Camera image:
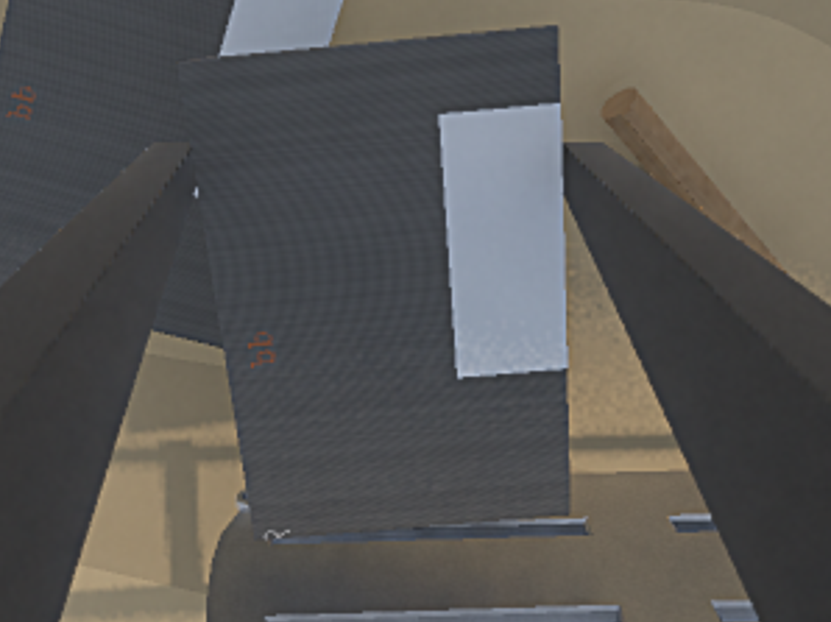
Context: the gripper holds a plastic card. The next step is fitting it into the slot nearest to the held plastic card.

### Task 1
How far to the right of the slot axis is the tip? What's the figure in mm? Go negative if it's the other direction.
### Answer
-3.2
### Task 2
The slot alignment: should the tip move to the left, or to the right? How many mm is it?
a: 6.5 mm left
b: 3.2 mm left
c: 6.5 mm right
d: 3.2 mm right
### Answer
d
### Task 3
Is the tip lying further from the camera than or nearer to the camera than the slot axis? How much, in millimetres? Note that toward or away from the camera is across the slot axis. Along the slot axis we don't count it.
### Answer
nearer, 5.2 mm
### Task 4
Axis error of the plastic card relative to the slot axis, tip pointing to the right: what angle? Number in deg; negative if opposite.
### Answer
5
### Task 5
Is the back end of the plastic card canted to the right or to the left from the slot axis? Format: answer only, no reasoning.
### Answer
left
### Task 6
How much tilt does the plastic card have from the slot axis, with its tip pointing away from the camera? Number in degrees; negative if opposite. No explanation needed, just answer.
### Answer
2
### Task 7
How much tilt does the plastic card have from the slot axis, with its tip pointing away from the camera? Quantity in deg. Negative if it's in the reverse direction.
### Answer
2
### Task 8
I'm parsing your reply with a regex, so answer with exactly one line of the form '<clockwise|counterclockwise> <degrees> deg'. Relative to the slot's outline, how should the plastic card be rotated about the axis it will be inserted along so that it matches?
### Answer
counterclockwise 2 deg
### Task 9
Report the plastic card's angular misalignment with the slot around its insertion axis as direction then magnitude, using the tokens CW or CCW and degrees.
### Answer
CW 2
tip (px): [411, 526]
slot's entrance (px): [430, 531]
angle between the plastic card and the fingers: 87°
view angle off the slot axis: 48°
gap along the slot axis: 5.4 mm
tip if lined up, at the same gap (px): [430, 506]
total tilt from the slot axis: 6°
